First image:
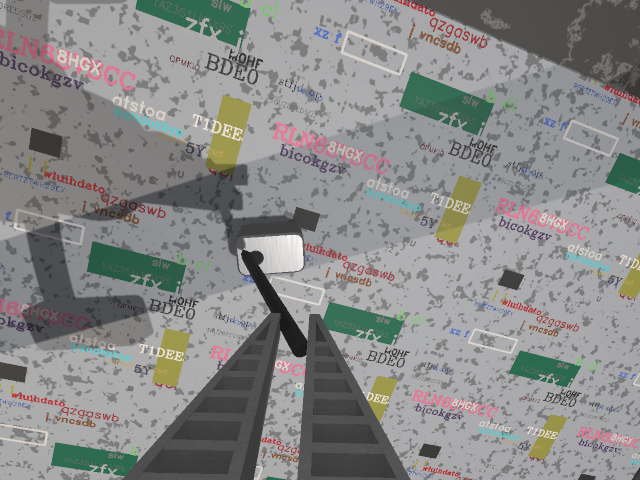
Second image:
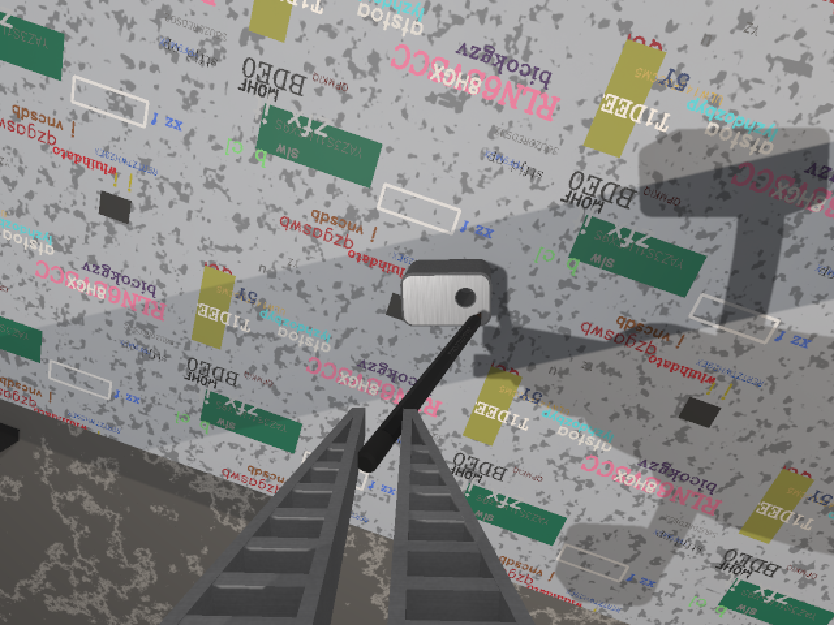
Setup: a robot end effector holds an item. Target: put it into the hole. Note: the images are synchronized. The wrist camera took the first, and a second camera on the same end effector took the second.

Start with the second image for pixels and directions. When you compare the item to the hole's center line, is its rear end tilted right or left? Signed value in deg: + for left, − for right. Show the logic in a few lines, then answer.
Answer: Leading end at [481, 312]
50 mm back along its center line: [454, 347]
If it were straight, that would be at [481, 347]
The difference has a component of 26.8 px left
At about 2.28 px/mm, that's 26.8 / 2.28 = 11.8 mm
Its rear end leans asin(11.8 / 50) = 14° that way, so its leading end points right
So: +14
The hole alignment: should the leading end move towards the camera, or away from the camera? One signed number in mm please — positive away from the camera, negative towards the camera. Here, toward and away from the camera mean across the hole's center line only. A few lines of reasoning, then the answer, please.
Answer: The second image: leading end at [481, 312], hole at [465, 297]
The first image: leading end at [242, 250], hole at [255, 258]
Let g be the gap along the axis, d the offset away from the second image's camera, and s the offset to the right in the second image
s ≈ 8.7 mm
In the second image it looks 7.1 mm out along the axis: 0.28 g + 0.96 d - 0.06 s = 7.1
In the first image it looks -4.1 mm out along the axis: 0.33 g - 0.93 d + 0.17 s = -4.1
Solving: g = 3.0 mm, d = 7.1 mm
So: -7.1
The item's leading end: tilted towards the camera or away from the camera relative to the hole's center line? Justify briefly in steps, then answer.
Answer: Leading end at [481, 312]
50 mm back along its center line: [454, 347]
If it were straight, that would be at [481, 347]
The difference has a component of 3.0 px away from the camera
At about 2.11 px/mm, that's 3.0 / 2.11 = 1.4 mm
Its rear end leans asin(1.4 / 50) = 2° that way, so its leading end points towards the camera
So: Towards
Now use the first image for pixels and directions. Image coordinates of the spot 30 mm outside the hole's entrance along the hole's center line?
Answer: [253, 273]
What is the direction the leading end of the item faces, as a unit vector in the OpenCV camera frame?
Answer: [-0.34, -0.24, 0.91]
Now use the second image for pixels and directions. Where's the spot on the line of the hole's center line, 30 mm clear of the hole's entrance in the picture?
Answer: [463, 315]
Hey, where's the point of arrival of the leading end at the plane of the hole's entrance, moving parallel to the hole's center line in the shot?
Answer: [481, 311]
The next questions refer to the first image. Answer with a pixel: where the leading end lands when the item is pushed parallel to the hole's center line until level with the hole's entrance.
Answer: [243, 248]
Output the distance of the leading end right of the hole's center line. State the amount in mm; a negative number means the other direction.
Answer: -10.1
